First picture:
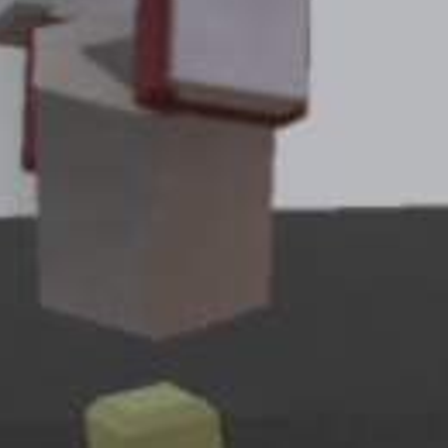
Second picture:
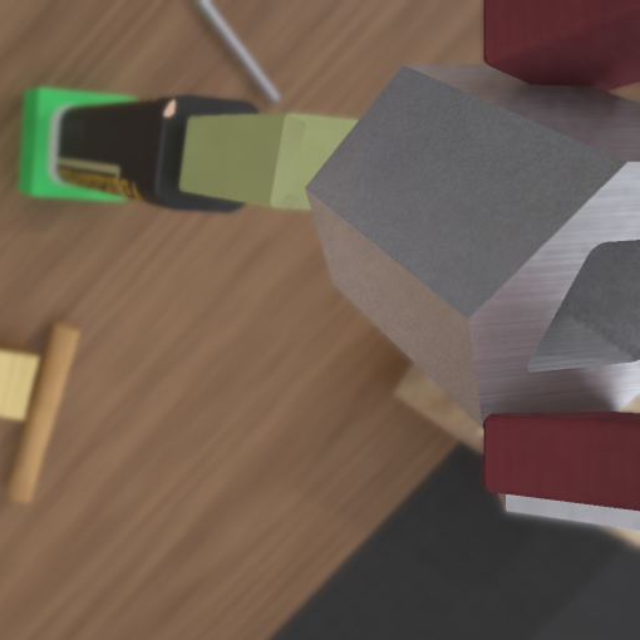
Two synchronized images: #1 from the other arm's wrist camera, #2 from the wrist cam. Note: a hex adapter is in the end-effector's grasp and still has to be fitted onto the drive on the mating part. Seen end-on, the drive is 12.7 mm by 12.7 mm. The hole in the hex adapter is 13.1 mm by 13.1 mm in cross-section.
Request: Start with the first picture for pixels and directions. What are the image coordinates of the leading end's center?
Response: [153, 274]

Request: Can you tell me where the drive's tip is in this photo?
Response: [149, 398]

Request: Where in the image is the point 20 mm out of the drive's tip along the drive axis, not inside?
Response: [132, 243]

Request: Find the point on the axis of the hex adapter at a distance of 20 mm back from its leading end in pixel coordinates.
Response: [154, 127]

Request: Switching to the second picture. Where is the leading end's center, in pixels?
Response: [420, 181]

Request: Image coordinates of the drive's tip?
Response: [325, 164]

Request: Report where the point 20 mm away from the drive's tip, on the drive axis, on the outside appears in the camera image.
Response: [436, 173]

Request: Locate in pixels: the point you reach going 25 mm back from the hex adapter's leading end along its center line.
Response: [586, 285]

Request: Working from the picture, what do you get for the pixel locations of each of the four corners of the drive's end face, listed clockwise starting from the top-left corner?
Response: [300, 121], [365, 127], [349, 205], [285, 201]

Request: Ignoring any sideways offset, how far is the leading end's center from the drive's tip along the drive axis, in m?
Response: 0.0159 m

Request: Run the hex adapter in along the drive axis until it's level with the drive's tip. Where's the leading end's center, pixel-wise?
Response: [335, 173]

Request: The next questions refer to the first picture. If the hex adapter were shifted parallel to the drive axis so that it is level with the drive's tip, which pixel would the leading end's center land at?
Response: [167, 397]

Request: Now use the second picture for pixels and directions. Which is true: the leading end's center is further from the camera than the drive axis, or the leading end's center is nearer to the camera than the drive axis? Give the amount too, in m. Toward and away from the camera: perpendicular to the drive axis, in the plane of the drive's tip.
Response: further, 0.0019 m

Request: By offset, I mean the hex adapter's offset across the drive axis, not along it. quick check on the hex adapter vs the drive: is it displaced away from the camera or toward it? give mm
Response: away from the camera, 1.9 mm

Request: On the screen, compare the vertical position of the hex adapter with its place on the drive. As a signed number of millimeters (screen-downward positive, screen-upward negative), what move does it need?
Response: -1.1 mm

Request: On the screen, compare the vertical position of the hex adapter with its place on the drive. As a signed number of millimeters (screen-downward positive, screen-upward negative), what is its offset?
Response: +1.1 mm

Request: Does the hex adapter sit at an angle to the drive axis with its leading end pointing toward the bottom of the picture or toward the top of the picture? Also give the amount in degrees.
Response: up, 18°

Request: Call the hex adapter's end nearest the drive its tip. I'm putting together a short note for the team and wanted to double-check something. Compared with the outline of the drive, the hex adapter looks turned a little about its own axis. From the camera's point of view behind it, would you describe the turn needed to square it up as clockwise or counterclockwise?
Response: Clockwise

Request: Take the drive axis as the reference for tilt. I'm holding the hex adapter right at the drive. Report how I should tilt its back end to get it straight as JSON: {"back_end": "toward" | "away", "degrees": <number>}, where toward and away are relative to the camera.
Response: {"back_end": "away", "degrees": 2}
